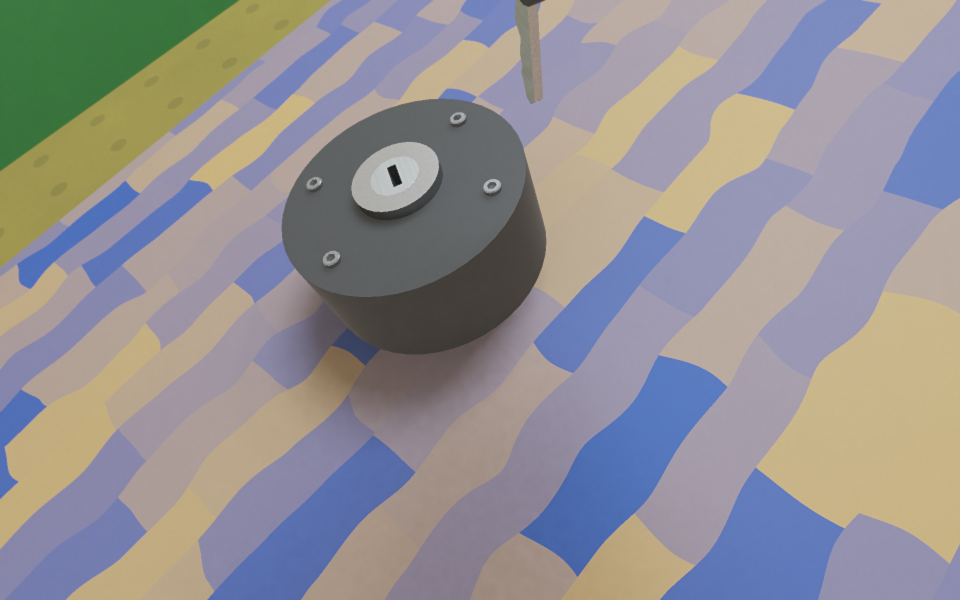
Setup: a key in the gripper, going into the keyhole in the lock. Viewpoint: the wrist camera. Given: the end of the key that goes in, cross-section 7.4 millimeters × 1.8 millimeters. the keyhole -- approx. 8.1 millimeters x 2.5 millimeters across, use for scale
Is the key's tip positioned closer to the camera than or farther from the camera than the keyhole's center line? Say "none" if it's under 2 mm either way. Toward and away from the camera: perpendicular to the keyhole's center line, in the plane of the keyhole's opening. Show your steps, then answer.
Lower end at (532, 99), keyhole at (394, 175)
Gap along the axis ≈ 21.4 mm
Pushed straight in, it lands at (549, 171)
Its miss has a component of 55.2 px closer to the camera
Scale that way ≈ 2.8 px/mm
Offset = 55.2 / 2.8 = 19.7 mm
Answer: closer
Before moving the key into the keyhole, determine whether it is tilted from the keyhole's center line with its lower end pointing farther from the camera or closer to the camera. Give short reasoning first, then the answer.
Lower end at (532, 99)
20 mm back along its center line: (525, 15)
If it were straight, that would be at (511, 9)
The difference has a component of 9.7 px closer to the camera
At about 3.22 px/mm, that's 9.7 / 3.22 = 3.0 mm
Its back end leans asin(3.0 / 20) = 9° that way, so its lower end points farther from the camera
Answer: farther
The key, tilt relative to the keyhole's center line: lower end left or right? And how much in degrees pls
left, 5°
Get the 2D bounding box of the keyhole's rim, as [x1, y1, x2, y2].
[386, 163, 402, 187]
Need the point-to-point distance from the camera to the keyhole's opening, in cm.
15.8 cm
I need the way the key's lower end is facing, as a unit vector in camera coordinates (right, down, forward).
[0.14, 0.43, 0.89]
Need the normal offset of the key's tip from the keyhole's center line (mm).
40.9 mm
